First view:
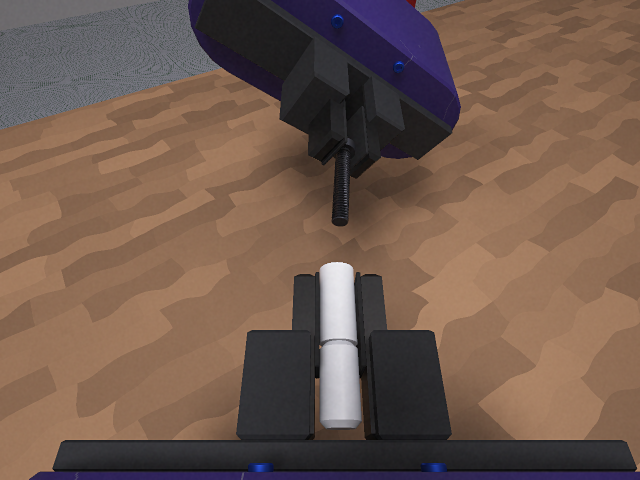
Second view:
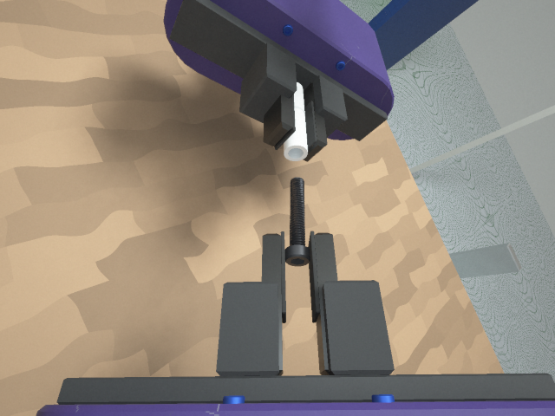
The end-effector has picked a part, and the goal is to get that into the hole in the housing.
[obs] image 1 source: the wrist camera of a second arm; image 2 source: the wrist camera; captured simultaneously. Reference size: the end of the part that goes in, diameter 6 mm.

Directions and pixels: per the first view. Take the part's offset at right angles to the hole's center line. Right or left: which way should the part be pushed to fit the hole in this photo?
It should be pushed to the left.

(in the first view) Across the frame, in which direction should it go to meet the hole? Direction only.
left

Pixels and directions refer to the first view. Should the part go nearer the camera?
No

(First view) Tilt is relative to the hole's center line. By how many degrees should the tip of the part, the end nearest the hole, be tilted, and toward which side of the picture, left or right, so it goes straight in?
4° to the right

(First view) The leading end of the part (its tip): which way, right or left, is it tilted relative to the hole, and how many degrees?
Left, 4°

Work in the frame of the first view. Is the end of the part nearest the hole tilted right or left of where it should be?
left
